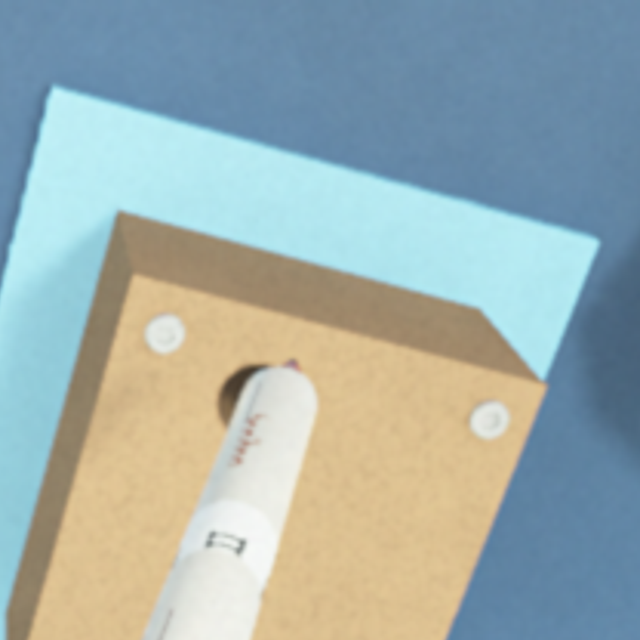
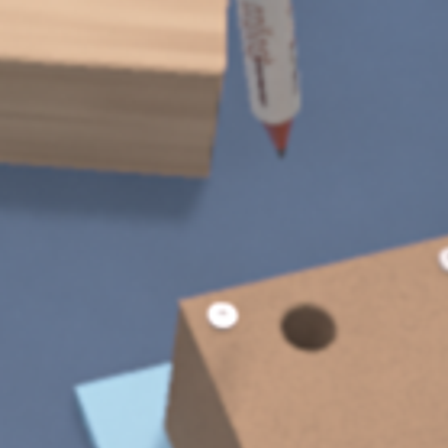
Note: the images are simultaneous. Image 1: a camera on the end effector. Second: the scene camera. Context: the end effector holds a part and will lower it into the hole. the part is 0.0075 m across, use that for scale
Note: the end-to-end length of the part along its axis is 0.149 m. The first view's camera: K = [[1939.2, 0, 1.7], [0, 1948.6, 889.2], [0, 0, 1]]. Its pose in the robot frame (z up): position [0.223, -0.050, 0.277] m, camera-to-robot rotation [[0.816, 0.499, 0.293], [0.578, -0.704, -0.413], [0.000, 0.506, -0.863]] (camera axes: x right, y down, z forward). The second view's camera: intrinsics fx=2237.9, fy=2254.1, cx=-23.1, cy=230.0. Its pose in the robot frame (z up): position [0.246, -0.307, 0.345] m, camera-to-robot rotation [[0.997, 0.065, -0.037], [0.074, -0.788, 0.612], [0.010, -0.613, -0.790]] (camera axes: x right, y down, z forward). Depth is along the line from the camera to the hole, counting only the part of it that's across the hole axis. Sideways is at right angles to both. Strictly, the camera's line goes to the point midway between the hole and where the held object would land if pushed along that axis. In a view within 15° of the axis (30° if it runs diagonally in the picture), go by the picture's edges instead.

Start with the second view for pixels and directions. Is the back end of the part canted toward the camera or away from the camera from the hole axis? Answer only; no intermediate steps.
toward
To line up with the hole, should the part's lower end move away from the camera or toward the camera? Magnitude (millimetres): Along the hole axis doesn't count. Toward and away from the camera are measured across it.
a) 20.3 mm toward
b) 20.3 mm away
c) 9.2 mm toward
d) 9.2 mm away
c
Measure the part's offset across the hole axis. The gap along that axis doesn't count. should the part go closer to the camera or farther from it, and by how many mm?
closer to the camera, 9.2 mm
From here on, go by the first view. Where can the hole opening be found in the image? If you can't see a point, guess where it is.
(255,403)
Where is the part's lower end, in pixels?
(293,362)
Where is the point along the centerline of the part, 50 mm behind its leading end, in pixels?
(236,525)
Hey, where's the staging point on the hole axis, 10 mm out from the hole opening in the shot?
(265,428)
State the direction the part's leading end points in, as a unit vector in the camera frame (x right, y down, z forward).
[0.22, -0.50, 0.84]
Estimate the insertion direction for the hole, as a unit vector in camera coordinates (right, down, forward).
[0.00, -0.51, 0.86]
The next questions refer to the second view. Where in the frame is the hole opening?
(309,327)
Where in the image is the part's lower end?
(281,156)
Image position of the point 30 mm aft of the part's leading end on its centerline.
(269,47)
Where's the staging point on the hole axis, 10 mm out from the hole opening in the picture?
(316,291)
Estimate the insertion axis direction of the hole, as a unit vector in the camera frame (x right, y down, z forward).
[-0.01, 0.61, 0.79]
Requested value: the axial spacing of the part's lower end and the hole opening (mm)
30.4 mm
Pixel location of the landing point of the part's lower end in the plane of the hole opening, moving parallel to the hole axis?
(260,272)
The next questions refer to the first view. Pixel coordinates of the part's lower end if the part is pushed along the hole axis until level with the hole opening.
(260,292)
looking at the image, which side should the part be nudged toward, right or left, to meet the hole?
left
